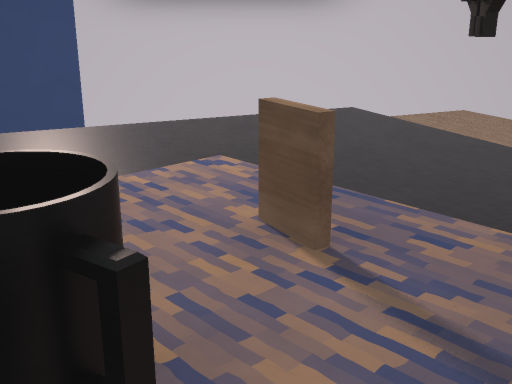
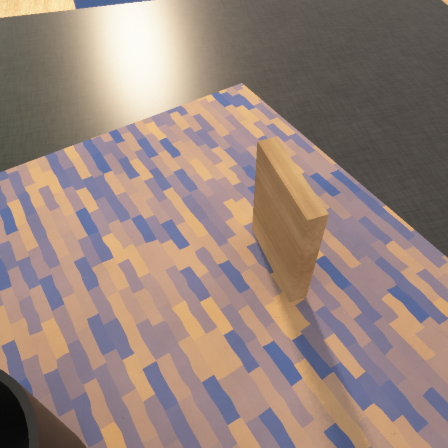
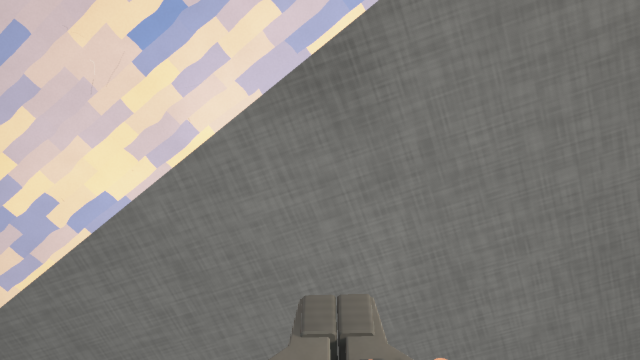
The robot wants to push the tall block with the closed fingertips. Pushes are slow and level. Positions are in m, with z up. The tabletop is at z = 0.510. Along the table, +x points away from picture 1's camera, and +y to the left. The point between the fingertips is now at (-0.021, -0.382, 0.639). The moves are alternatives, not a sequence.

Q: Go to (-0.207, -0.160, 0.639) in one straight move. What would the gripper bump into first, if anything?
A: Nothing

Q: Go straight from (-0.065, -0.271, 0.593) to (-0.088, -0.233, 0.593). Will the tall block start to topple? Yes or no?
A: Yes

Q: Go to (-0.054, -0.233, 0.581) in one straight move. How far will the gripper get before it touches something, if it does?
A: About 0.155 m

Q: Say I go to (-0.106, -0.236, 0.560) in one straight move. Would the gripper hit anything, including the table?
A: Yes.

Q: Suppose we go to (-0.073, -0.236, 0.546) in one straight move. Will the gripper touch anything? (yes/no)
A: yes
